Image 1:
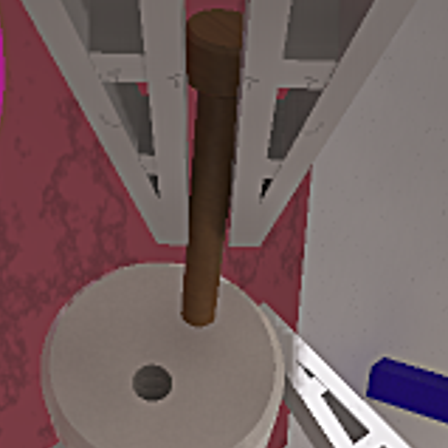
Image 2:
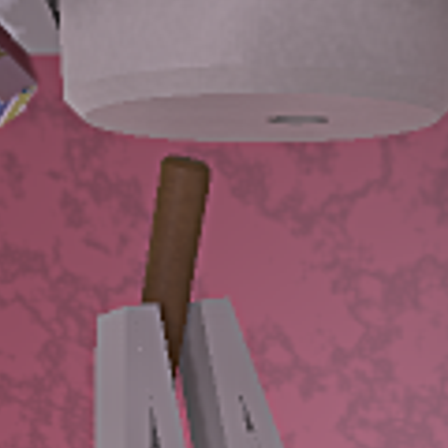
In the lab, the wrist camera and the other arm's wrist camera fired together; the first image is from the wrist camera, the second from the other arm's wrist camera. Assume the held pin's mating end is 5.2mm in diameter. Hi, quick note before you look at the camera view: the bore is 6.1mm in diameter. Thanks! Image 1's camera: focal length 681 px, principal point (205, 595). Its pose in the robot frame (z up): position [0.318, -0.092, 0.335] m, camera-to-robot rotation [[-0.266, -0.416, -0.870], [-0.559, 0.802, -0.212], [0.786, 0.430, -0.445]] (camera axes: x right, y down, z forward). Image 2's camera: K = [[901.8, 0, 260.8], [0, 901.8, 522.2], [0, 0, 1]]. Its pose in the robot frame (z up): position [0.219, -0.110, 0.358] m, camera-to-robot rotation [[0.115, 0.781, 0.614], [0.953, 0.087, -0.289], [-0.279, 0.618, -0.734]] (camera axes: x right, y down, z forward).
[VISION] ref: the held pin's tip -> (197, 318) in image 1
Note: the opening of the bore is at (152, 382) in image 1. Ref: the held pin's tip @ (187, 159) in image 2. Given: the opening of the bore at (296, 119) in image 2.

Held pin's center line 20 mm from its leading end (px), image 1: (210, 185)
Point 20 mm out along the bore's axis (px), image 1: (148, 298)
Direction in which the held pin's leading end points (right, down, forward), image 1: [-0.09, 0.48, 0.87]
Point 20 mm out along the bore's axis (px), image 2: (294, 328)
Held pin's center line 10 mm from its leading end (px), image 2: (172, 257)
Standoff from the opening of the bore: 3.3 mm
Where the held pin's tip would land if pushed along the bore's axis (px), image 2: (186, 123)
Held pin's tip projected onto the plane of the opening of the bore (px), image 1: (196, 331)

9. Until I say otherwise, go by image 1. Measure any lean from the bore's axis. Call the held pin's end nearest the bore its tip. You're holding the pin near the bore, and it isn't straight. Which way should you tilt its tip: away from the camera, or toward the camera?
away

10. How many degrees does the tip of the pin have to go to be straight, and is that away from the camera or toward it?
16°, away from the camera

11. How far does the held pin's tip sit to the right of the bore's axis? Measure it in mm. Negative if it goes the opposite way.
6.8

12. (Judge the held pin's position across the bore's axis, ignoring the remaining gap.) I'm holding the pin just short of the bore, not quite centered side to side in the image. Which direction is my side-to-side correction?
Leftward.

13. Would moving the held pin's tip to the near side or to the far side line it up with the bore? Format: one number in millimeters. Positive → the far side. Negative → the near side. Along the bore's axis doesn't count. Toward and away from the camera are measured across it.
-9.1

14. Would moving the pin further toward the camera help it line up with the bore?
Yes

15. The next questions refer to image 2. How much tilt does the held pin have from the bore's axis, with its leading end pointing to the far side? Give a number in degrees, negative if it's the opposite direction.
-11
